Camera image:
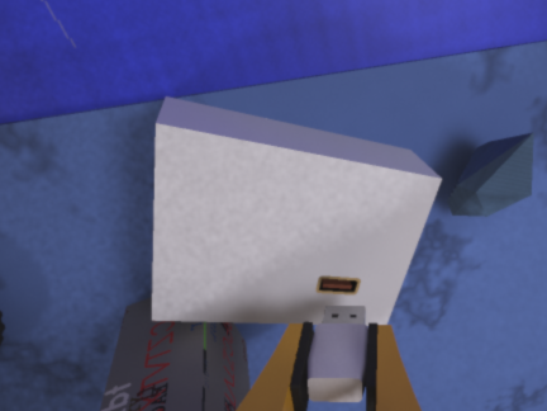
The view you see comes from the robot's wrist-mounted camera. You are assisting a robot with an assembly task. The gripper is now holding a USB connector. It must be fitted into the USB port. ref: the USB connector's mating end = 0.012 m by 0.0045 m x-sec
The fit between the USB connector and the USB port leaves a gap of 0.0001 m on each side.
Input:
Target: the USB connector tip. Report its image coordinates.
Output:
(345, 311)
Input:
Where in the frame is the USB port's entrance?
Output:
(338, 285)
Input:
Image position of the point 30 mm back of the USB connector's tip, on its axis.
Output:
(336, 380)
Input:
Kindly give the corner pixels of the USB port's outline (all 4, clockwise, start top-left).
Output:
(321, 278), (358, 280), (354, 292), (318, 290)
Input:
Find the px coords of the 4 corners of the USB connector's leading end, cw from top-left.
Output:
(325, 304), (365, 305), (365, 317), (326, 317)
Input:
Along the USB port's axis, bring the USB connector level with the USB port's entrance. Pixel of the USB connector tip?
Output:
(338, 291)
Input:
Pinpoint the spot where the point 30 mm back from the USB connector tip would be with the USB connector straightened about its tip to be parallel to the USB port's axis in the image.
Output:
(374, 386)
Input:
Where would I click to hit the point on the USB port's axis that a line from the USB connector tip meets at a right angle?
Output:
(346, 305)
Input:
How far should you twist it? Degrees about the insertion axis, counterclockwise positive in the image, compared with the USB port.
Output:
-16
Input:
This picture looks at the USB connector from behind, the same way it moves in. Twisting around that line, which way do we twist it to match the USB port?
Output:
Clockwise.
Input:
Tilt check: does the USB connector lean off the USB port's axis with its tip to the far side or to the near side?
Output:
Far side
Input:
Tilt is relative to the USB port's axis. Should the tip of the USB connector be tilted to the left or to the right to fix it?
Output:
The tip should be tilted to the left.
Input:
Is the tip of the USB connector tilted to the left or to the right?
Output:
The tip is tilted to the right.
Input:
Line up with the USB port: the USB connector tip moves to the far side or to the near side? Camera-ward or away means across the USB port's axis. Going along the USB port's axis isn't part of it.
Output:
Near side
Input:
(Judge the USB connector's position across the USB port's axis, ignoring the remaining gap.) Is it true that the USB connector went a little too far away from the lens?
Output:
Yes
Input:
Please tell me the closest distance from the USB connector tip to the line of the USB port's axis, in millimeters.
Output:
2.5 mm
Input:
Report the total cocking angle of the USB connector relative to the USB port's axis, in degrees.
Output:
19°
